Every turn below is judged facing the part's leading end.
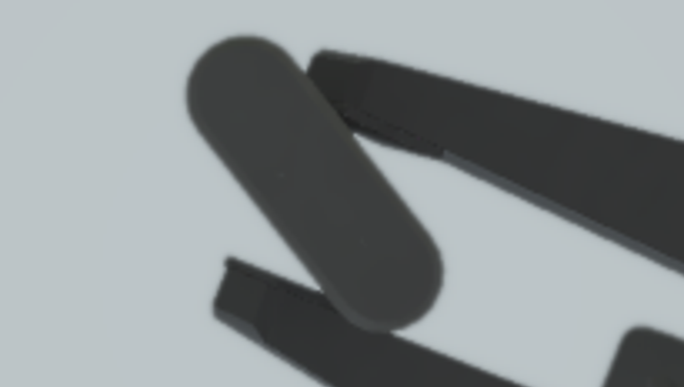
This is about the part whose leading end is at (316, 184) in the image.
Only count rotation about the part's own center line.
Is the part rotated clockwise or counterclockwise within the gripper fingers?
Clockwise
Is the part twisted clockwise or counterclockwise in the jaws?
Clockwise
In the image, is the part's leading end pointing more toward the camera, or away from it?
Toward
